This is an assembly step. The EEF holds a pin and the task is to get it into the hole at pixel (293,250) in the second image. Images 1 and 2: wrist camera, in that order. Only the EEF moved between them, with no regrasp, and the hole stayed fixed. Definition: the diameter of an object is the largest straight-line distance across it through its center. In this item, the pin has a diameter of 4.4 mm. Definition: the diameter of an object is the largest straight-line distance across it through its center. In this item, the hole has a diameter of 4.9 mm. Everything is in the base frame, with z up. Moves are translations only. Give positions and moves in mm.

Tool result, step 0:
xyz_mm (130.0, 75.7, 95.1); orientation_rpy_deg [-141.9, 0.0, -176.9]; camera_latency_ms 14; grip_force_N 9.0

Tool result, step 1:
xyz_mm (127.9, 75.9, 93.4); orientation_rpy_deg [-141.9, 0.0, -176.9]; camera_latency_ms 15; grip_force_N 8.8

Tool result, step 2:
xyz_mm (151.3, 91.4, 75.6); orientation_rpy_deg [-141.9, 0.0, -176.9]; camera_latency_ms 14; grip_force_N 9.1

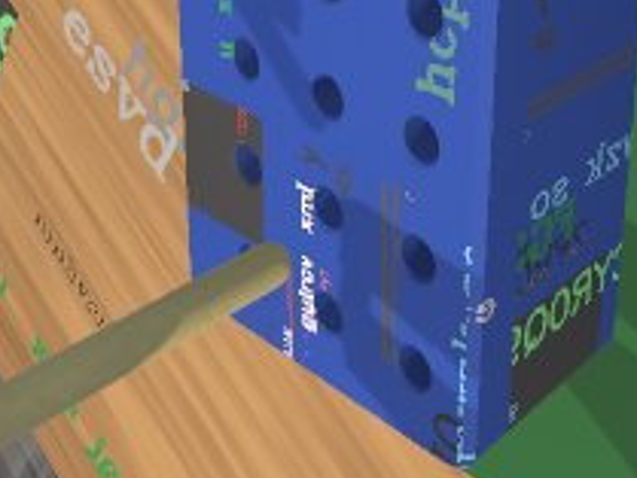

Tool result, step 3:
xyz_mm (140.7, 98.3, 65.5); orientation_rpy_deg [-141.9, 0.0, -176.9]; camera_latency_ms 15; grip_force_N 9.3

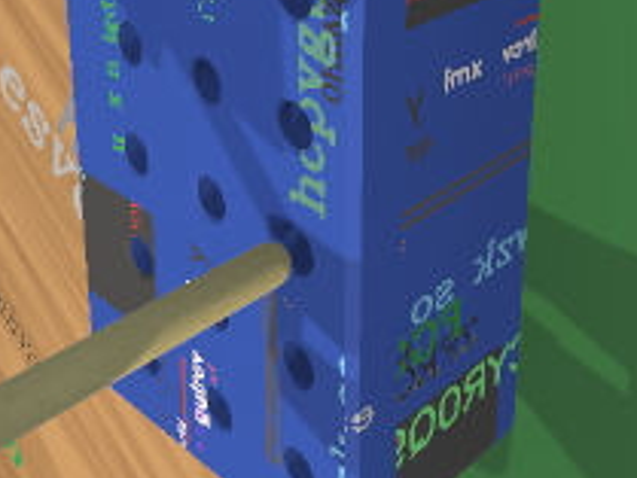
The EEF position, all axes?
(140.7, 98.3, 65.5)
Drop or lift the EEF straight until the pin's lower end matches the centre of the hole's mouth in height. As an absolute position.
(140.7, 98.3, 64.5)
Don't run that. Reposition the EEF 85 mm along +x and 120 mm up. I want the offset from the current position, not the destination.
(85.0, 0.0, 120.0)
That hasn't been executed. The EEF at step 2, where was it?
(151.3, 91.4, 75.6)
